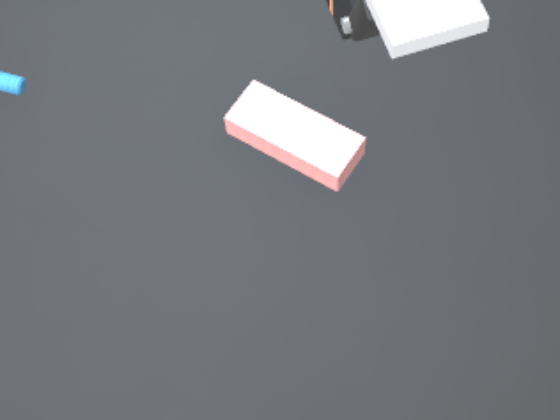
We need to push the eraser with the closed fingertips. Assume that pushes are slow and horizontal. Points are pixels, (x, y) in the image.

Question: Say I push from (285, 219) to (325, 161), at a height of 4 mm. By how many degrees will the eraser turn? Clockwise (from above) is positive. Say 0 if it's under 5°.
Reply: -37
